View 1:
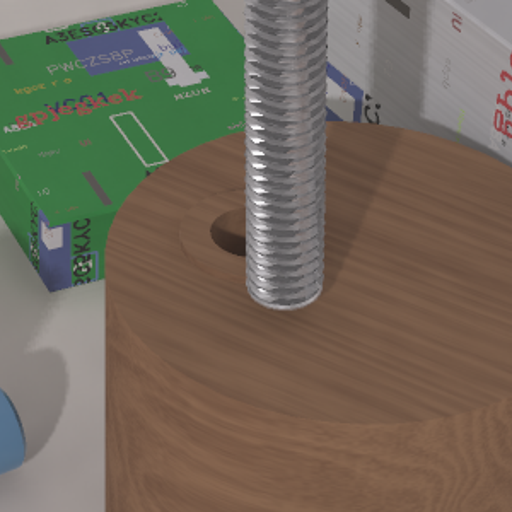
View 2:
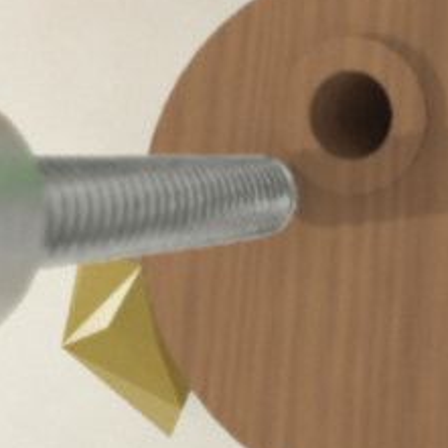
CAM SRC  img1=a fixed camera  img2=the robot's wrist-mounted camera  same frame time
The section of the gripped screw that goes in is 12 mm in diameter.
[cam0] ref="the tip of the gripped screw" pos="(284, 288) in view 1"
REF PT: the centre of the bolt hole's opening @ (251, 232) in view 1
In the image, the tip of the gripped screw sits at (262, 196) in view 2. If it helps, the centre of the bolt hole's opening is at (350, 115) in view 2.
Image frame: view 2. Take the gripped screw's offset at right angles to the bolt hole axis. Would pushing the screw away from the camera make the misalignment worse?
Yes

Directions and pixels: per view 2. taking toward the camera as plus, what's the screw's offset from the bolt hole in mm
-14.3 mm
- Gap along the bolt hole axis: 2.2 mm
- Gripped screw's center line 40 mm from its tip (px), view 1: (285, 67)
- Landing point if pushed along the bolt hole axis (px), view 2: (268, 194)
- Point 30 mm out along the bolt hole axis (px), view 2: (262, 117)

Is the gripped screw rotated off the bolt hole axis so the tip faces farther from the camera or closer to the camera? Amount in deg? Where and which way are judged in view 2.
Closer, 1°
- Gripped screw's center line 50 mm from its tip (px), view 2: (48, 211)
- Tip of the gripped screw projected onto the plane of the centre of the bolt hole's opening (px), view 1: (284, 299)

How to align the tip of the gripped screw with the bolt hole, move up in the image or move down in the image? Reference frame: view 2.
Up

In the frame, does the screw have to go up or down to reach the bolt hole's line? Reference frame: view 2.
It has to go up in the frame.

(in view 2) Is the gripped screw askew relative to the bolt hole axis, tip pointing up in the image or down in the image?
Down

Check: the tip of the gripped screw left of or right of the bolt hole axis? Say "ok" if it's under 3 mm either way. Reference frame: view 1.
Right
